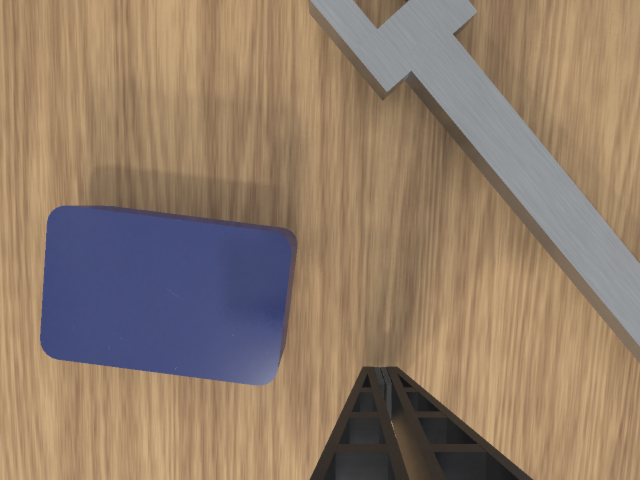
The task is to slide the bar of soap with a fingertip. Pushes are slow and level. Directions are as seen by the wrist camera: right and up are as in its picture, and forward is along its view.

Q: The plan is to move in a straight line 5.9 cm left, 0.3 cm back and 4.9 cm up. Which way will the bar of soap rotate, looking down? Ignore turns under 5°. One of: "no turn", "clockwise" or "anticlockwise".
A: anticlockwise

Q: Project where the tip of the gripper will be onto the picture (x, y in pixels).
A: [234, 266]

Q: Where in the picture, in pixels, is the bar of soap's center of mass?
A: [177, 289]
